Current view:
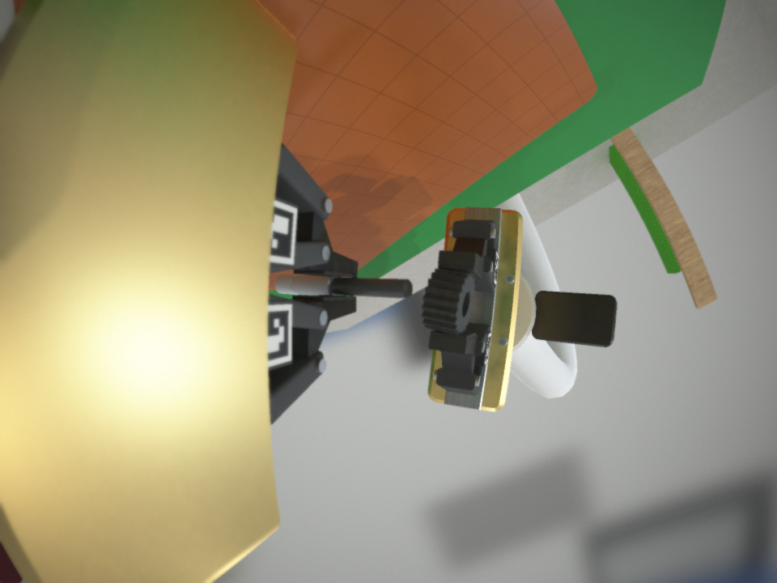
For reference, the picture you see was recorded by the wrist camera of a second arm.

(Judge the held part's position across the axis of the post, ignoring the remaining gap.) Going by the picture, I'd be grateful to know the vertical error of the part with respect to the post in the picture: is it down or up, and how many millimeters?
Down, 3.0 mm
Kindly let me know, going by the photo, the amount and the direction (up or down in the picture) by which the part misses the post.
Down, 3.0 mm
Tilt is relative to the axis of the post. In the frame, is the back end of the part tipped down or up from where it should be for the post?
down
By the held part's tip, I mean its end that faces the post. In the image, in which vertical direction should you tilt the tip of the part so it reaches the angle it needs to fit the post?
Down
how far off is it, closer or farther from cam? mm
farther, 4.1 mm
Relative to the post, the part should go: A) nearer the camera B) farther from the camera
A
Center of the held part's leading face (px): (434, 298)
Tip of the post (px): (410, 288)
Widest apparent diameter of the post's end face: 14 px
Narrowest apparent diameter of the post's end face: 6 px
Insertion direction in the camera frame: [-0.89, -0.03, 0.46]
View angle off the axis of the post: 66°
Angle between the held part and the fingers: 95°
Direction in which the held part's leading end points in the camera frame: [-0.87, -0.16, 0.46]
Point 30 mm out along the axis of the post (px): (492, 291)
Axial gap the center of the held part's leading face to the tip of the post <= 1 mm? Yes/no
No
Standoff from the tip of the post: 8.0 mm
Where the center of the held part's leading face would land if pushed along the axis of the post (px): (414, 297)
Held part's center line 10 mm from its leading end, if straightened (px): (460, 299)
